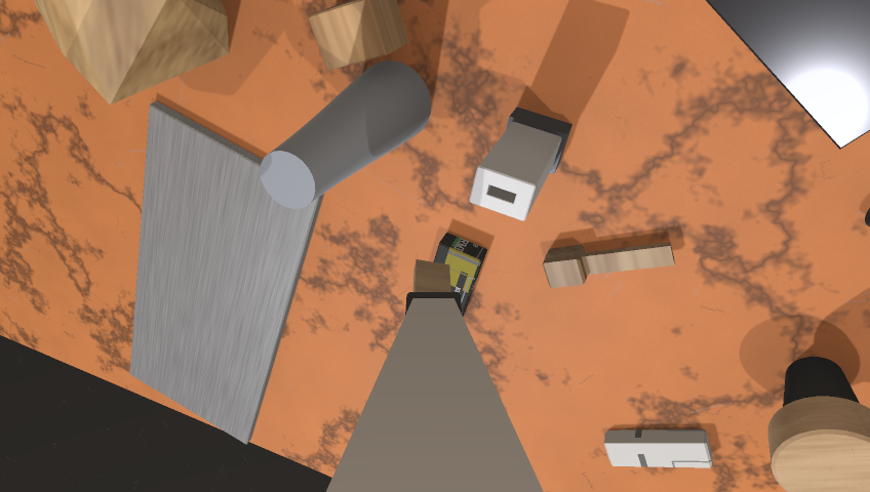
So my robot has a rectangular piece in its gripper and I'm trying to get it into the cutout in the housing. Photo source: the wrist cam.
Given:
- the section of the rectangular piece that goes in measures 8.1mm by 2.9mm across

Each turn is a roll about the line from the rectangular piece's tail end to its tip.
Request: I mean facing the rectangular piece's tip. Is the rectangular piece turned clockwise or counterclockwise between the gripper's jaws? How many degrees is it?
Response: 11.3° counterclockwise

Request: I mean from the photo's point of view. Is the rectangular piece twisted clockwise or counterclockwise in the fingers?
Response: clockwise

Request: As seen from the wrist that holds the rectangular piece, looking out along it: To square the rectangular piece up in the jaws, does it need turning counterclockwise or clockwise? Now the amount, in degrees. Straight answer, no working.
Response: 11.3° counterclockwise

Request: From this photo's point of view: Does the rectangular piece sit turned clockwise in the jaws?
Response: yes

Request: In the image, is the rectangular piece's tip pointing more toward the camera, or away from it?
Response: away
